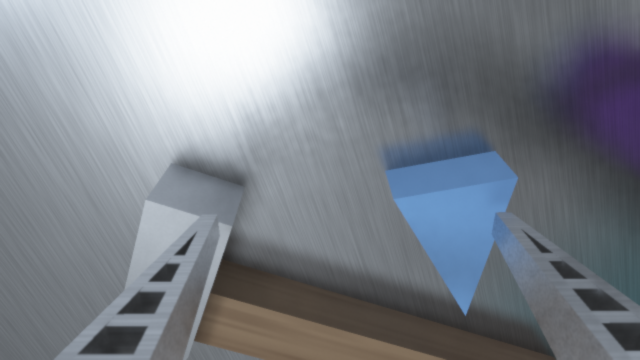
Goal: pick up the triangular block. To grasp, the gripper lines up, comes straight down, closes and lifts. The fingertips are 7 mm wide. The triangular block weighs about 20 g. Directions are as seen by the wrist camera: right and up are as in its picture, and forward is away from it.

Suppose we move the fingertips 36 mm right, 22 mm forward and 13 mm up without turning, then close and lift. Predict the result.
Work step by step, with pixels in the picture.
Open fingertips: (337, 181) and (574, 180)
Their height above the table: 9 mm
Way in: clear.
The fingers overlap it by 13 mm from their tips.
Width at the pads: 37 mm
Once gripped, the pads press on it about 5° from head-on.
Weight: about 20 g
Center of mass: (450, 218), 15 mm horizontally from the middle of where it's gripped
The pads can hold that.
Answer: It's held firmly, and lifts cleanly.

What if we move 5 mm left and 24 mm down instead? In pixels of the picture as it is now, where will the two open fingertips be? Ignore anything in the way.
(201, 308) and (476, 306)

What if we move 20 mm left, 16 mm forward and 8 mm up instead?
(170, 196) and (415, 194)
